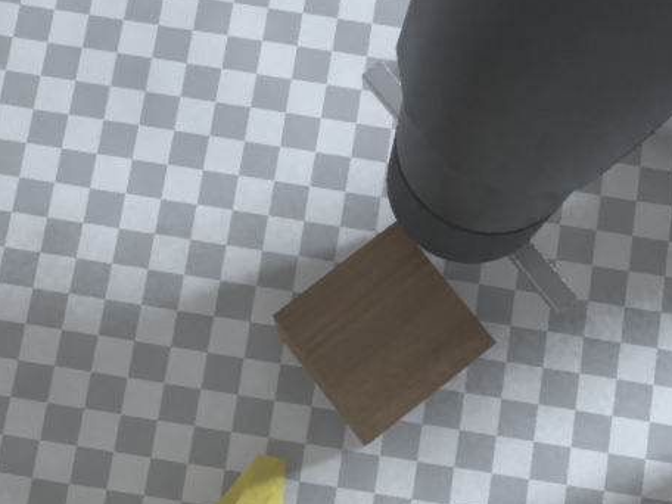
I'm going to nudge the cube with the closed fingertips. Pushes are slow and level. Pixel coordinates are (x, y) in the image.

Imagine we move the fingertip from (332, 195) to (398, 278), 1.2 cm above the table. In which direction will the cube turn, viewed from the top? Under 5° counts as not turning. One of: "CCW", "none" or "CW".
CW
